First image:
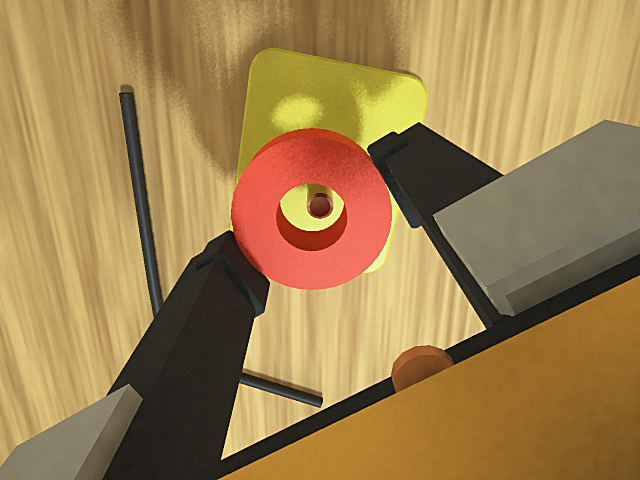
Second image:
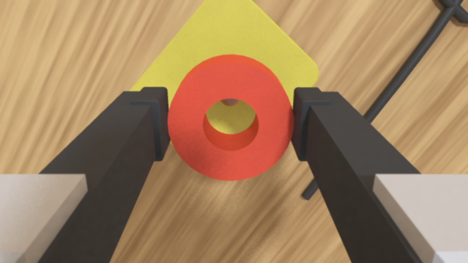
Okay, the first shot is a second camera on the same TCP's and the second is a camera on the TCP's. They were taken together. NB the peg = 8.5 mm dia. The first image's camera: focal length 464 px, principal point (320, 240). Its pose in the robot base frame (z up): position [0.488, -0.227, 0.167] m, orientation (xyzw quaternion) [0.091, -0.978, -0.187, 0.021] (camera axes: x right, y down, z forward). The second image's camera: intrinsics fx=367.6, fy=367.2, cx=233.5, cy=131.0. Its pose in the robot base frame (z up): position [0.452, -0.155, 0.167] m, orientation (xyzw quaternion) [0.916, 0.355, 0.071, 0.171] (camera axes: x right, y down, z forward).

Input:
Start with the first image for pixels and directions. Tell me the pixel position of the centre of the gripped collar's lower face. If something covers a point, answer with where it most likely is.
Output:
(312, 201)
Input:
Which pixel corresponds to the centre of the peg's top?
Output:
(320, 206)
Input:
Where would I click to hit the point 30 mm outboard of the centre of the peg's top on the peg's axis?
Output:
(321, 243)
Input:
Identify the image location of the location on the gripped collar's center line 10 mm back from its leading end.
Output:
(311, 211)
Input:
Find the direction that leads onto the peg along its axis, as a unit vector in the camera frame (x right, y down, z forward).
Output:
[-0.01, -0.37, 0.93]
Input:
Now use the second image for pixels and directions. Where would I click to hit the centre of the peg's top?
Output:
(230, 96)
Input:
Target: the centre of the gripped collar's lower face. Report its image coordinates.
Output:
(230, 110)
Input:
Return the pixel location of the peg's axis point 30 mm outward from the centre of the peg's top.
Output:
(230, 122)
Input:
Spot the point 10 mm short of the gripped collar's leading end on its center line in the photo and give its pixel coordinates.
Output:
(230, 119)
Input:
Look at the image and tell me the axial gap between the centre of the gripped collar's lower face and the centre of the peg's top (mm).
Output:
5.1 mm
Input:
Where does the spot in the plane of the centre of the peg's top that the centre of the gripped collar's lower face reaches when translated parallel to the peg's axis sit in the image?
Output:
(230, 106)
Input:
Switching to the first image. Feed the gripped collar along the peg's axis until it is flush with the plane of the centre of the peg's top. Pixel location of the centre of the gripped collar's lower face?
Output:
(312, 196)
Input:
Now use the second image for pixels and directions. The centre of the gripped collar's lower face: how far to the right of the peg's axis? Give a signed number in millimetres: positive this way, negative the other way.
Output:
0.3
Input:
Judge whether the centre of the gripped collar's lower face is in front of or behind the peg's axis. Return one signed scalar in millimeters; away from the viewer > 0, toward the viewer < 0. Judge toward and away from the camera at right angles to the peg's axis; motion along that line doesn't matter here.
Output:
4.2
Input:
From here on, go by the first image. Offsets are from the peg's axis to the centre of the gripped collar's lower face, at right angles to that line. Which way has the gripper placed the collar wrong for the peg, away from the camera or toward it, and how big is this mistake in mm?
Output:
Toward the camera, 3.4 mm.
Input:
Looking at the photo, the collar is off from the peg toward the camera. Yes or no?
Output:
Yes
